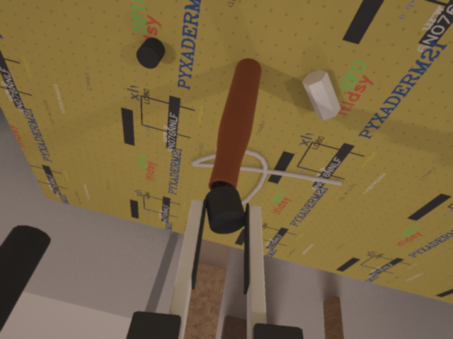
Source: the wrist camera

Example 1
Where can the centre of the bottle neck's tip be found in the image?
[222, 188]

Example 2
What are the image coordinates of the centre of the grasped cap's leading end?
[222, 197]

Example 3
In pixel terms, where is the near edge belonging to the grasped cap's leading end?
[223, 185]

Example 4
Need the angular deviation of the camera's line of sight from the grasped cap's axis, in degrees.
50 degrees

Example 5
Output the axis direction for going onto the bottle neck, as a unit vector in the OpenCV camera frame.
[0.18, -0.73, 0.66]

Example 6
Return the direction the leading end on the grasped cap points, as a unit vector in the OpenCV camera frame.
[-0.17, -0.67, 0.72]

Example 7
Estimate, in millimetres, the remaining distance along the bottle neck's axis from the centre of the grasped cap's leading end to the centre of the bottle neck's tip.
5.4 mm

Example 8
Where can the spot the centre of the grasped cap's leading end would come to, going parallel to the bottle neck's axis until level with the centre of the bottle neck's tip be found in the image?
[223, 189]

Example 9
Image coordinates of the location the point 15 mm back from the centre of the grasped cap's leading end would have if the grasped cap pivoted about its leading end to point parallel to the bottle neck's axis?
[216, 222]

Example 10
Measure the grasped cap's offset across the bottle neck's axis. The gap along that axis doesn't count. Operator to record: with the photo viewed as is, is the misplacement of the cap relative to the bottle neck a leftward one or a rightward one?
Rightward

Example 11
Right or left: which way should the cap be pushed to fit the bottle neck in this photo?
It should be pushed to the left.

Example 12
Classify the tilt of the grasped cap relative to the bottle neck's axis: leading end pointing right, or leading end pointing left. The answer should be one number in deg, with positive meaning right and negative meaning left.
-19

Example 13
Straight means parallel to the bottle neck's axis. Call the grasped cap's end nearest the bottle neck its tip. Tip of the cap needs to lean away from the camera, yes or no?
No

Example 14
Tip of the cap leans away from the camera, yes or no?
Yes

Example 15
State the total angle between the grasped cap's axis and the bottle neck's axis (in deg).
21 degrees

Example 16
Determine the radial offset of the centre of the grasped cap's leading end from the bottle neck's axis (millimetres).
1.1 mm
